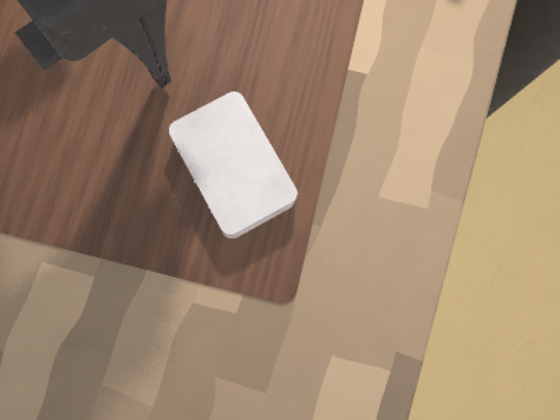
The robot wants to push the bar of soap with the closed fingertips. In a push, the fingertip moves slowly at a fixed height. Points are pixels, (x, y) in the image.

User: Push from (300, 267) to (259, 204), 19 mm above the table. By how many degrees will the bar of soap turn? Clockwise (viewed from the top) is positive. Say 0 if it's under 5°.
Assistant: 0
